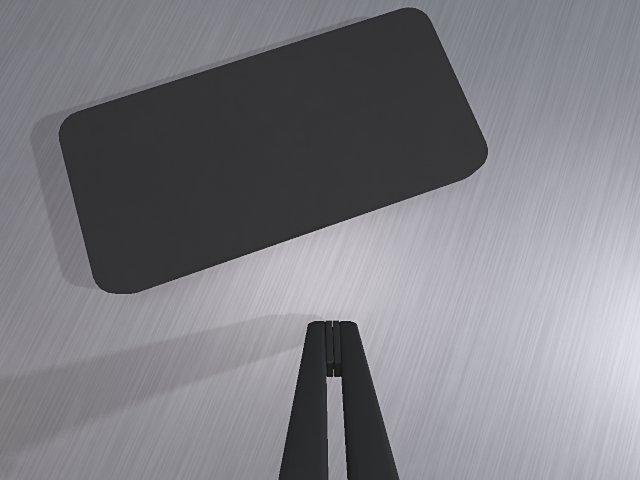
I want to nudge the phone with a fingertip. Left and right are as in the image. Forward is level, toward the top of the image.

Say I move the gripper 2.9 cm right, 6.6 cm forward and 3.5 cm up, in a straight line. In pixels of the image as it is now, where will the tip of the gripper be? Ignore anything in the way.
(445, 79)

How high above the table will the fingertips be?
3.9 cm

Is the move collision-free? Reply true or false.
true
